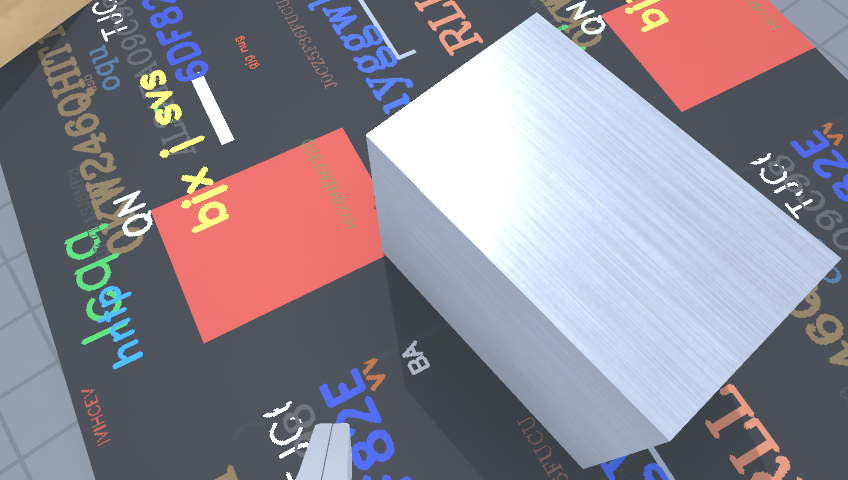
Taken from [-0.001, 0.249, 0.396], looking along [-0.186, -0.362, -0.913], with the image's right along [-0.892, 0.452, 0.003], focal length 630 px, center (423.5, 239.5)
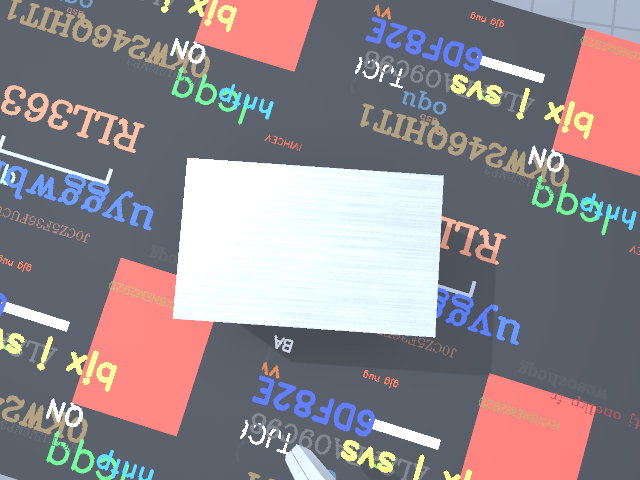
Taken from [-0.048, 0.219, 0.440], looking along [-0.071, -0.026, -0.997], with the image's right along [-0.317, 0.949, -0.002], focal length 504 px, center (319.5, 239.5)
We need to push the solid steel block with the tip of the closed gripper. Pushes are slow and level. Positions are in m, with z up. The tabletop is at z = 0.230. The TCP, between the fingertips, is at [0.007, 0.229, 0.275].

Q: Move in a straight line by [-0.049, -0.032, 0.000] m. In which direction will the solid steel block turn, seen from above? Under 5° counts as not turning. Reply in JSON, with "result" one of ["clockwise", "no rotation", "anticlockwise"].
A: {"result": "clockwise"}
